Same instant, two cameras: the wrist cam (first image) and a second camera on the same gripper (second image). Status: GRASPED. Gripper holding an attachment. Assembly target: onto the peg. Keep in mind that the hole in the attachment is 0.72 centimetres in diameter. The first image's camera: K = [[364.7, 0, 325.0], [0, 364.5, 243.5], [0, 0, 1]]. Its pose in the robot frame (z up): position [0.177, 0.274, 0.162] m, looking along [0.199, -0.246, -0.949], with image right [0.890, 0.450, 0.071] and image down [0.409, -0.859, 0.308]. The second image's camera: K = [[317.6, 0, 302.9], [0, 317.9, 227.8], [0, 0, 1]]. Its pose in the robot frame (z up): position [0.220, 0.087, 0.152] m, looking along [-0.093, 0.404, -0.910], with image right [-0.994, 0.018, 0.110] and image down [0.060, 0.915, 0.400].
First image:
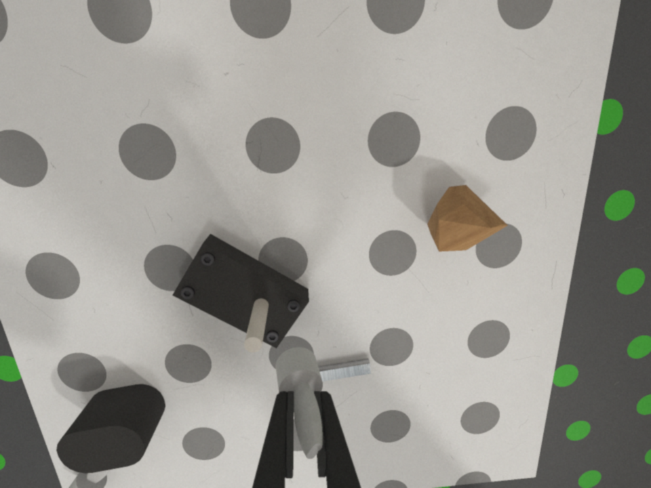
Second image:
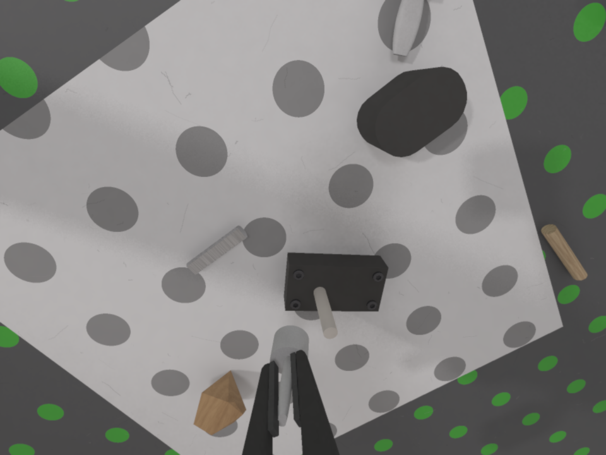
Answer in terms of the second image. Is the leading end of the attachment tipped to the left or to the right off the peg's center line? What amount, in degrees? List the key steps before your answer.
Leading end at (291, 338)
30 mm back along its center line: (284, 396)
If it were straight, that would be at (297, 395)
The difference has a component of 12.5 px to the left
At about 2.67 px/mm, that's 12.5 / 2.67 = 4.7 mm
Its tail end leans asin(4.7 / 30) = 9° that way, so its leading end points to the right
Answer: 9° right
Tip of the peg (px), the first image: (253, 344)
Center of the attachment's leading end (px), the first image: (296, 363)
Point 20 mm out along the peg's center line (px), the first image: (246, 378)
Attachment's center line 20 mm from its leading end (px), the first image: (303, 401)
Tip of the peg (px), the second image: (330, 333)
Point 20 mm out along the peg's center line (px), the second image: (339, 367)
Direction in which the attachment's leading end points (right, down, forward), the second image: [0.05, -0.40, 0.91]
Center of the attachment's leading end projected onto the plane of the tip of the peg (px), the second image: (291, 336)
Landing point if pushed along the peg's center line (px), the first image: (296, 361)

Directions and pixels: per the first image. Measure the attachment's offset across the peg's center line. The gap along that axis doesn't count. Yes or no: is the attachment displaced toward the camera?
No

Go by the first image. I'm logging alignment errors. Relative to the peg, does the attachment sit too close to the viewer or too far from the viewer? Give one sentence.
It sits too far from the viewer.

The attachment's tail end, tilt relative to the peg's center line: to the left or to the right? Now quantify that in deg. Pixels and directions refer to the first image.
9° right
